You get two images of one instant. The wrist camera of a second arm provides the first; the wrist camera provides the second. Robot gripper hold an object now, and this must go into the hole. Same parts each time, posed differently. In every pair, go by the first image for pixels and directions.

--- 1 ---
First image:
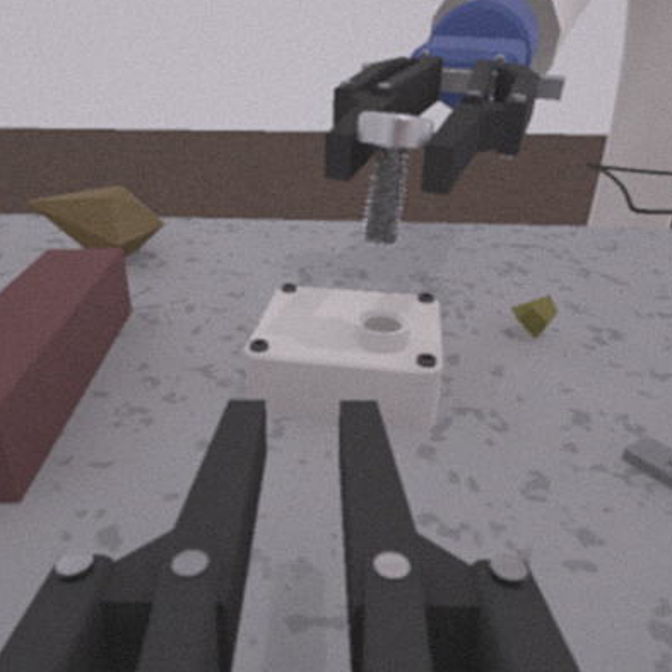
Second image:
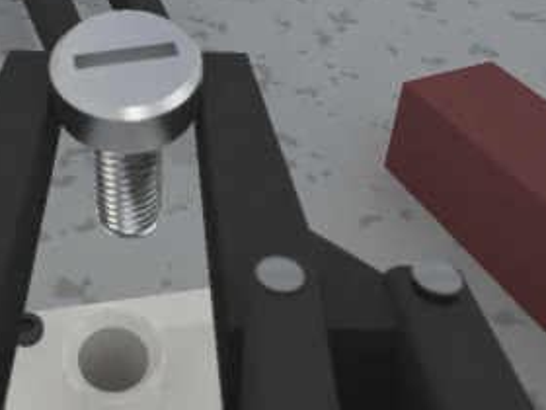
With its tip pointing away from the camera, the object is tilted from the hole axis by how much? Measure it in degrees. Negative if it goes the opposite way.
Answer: -10
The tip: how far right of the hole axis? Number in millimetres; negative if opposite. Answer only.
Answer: -3
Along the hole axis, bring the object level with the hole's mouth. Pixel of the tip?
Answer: (374, 326)
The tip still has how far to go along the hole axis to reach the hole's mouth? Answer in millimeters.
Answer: 30 mm

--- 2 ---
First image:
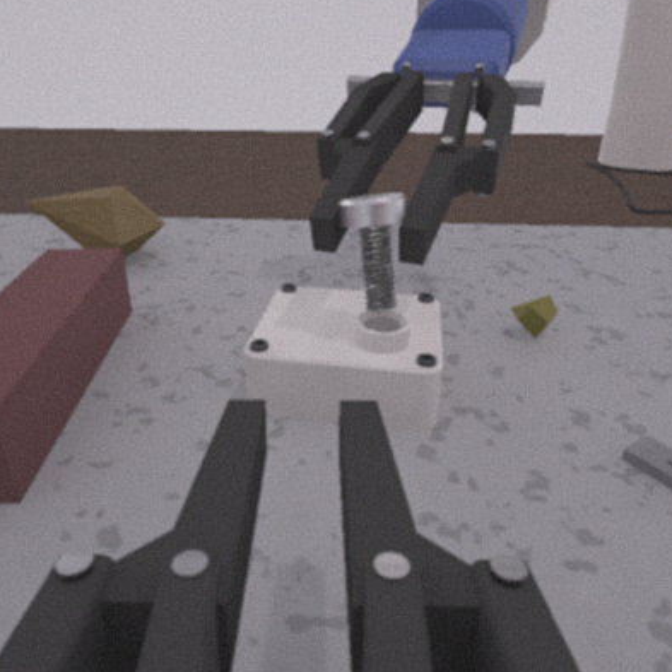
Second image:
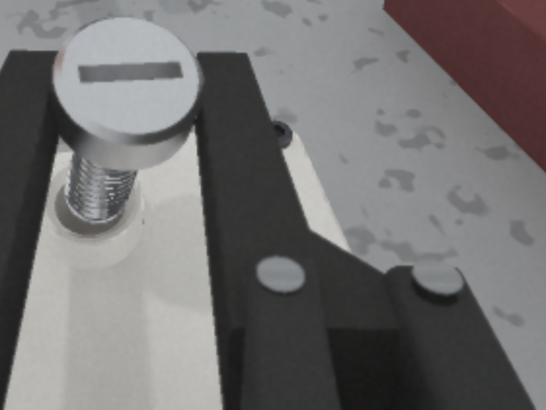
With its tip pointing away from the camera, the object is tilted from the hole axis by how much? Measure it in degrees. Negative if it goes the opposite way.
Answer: -11
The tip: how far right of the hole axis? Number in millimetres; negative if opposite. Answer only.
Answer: -1
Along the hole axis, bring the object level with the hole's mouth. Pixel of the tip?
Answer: (380, 317)
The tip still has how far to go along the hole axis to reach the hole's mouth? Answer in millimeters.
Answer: 4 mm

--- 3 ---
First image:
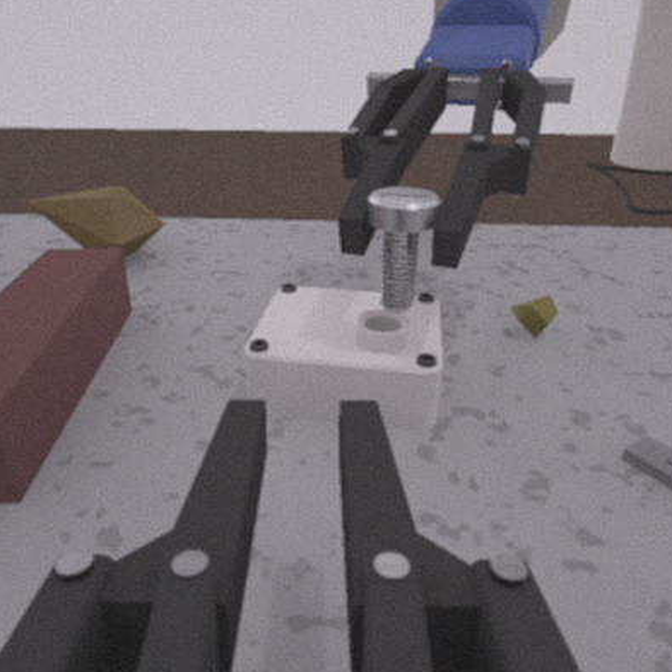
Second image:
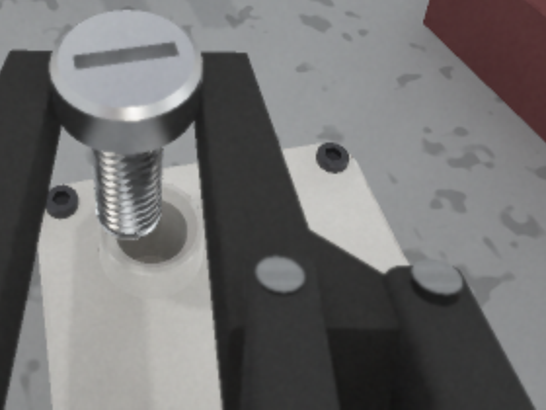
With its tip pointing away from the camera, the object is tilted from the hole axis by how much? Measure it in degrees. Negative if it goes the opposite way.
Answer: 0
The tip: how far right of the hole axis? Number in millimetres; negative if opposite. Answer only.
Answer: +4
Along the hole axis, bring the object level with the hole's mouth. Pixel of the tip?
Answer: (395, 320)
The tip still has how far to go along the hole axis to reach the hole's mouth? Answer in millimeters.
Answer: 6 mm
